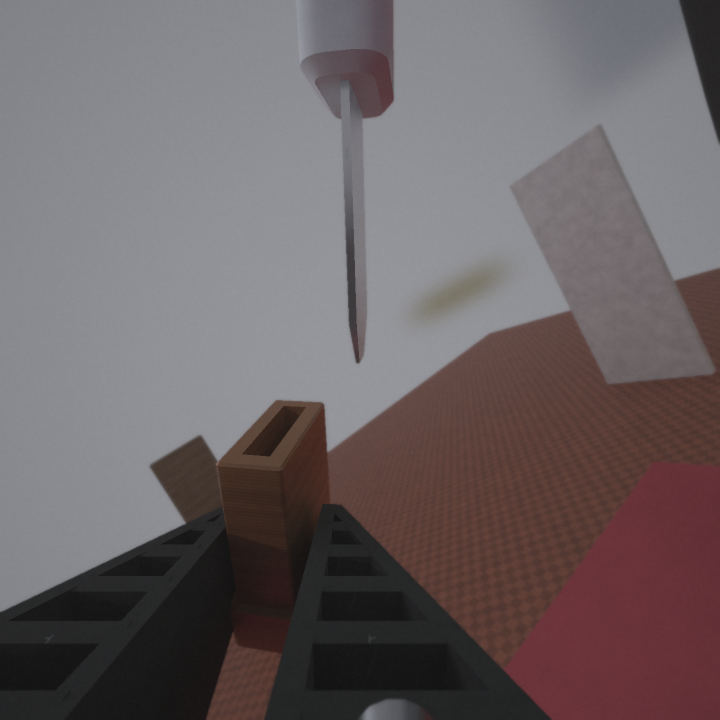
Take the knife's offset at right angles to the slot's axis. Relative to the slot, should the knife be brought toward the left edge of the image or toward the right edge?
It should be brought toward the left edge.

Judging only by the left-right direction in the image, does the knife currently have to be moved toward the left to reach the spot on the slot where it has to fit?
Yes

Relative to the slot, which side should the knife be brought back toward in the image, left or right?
Left

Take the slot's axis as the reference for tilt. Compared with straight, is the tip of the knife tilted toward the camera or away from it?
The tip is tilted 3° toward the camera.

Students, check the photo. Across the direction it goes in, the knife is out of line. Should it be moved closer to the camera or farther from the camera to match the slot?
Closer
